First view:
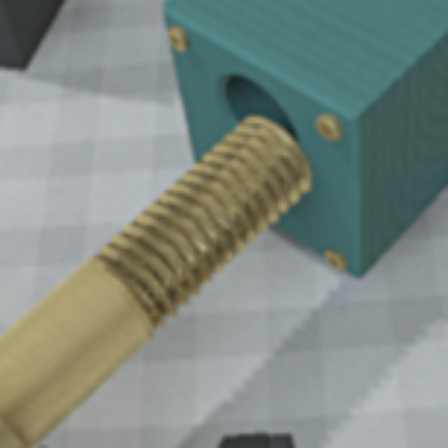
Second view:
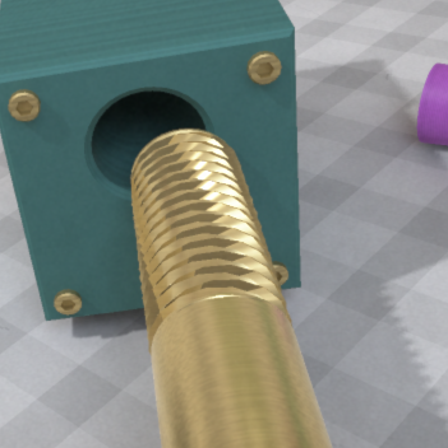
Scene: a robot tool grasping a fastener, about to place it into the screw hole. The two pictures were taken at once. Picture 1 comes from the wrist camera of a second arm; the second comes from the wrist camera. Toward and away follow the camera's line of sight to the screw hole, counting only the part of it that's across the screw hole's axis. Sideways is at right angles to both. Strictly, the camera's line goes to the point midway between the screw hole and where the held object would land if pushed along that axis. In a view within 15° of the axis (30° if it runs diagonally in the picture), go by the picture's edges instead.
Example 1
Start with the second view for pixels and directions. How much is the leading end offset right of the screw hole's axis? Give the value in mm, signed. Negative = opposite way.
5.0

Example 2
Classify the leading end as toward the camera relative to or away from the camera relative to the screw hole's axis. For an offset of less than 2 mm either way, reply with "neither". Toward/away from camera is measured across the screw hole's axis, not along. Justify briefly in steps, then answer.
The second view: leading end at (184, 175), screw hole at (149, 147)
The first view: leading end at (278, 153), screw hole at (256, 119)
Let g be the gap along the axis, d the offset away from the second view's camera, and s the offset to the right in the second view
s ≈ 5.0 mm
In the second view it looks 5.9 mm out along the axis: 0.48 g + 0.87 d - 0.03 s = 5.9
In the first view it looks 1.2 mm out along the axis: 0.89 g + 0.36 d - 0.28 s = 1.2
Solving: g = 0.1 mm, d = 6.9 mm
Final answer: Away

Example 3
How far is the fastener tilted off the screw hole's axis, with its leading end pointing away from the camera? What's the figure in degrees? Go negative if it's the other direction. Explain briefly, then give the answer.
If it were straight, the fastener would be seen about 31° from end-on
It's seen about 31° from end-on
Its tail end leans 31 - 31 = 0°
Final answer: 0
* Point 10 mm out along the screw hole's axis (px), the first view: (223, 148)
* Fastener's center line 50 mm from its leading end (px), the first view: (102, 313)
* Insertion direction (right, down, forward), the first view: [0.65, -0.59, 0.48]
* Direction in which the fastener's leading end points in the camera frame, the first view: [0.65, -0.59, 0.48]
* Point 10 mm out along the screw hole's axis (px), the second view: (154, 176)
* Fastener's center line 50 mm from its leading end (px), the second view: (226, 367)
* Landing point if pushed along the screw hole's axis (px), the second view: (184, 174)
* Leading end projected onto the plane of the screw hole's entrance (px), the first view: (279, 152)

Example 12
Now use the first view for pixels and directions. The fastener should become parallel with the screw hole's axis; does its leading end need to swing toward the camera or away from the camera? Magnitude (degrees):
0°
